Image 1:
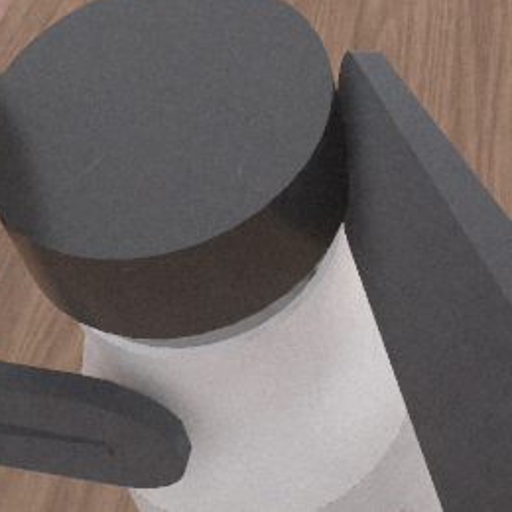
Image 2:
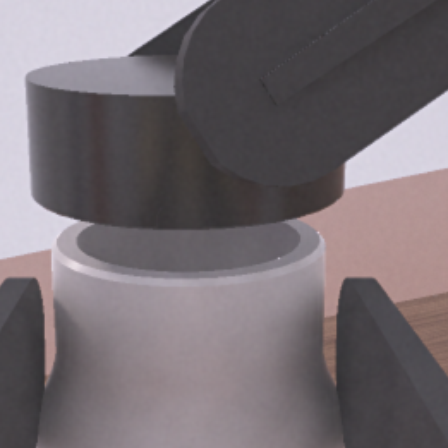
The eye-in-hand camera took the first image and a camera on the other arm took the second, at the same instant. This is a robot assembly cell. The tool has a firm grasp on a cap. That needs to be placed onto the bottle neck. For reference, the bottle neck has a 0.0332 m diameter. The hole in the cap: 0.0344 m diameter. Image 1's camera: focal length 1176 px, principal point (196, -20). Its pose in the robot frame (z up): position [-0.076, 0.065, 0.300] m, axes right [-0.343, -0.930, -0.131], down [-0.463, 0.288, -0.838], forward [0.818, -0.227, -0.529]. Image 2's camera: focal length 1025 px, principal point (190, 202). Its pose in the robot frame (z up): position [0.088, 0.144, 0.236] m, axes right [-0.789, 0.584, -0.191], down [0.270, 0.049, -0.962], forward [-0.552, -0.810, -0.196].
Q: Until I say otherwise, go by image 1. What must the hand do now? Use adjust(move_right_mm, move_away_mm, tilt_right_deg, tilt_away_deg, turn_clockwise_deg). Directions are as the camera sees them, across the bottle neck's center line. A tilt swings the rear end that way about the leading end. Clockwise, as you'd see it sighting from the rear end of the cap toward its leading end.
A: adjust(0.0, 0.0, 0, 0, 0)
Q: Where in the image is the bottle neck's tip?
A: (195, 220)
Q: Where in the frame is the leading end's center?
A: (182, 187)
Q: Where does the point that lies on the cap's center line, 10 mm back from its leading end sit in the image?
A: (160, 128)
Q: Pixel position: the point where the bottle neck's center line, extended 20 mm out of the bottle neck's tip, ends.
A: (150, 103)
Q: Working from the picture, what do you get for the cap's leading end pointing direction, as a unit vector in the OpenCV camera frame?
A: [0.23, 0.73, 0.65]
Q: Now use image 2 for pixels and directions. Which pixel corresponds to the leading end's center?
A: (187, 188)
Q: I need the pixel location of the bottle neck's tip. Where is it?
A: (188, 236)
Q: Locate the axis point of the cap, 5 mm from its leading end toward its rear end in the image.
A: (187, 147)
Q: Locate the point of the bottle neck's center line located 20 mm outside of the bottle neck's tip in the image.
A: (186, 72)
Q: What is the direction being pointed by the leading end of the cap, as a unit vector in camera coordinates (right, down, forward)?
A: [0.01, 0.97, 0.25]
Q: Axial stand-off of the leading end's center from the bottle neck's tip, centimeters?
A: 0.6 cm
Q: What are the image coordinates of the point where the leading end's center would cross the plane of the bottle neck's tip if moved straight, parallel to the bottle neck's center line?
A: (188, 236)
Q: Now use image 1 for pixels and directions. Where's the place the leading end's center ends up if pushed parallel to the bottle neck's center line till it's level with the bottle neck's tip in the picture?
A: (195, 220)
